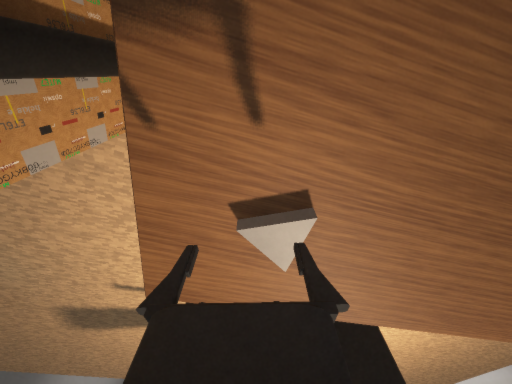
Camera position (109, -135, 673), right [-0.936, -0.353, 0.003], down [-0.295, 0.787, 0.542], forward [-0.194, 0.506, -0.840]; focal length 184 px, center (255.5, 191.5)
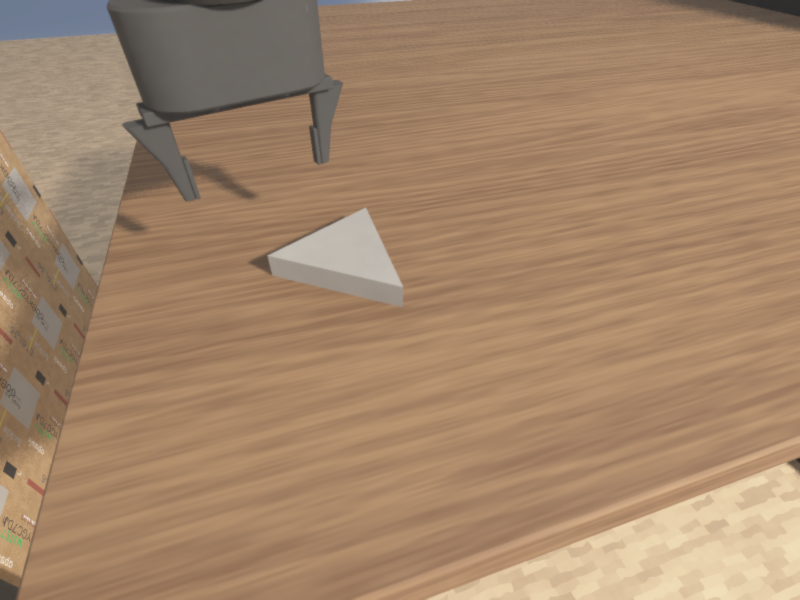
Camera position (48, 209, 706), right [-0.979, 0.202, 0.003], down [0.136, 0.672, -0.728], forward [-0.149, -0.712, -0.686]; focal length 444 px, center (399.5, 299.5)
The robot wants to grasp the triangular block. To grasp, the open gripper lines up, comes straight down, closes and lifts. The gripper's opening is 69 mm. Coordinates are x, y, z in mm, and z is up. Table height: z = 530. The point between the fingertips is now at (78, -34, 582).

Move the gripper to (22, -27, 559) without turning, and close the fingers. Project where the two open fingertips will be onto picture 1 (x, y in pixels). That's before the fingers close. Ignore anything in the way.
(265, 246) and (341, 245)

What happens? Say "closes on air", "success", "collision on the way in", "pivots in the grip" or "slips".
closes on air

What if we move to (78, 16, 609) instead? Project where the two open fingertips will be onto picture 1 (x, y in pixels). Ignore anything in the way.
(175, 318) and (269, 316)

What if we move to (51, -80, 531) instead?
(255, 173) and (336, 171)

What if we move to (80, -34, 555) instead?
(204, 221) and (285, 219)
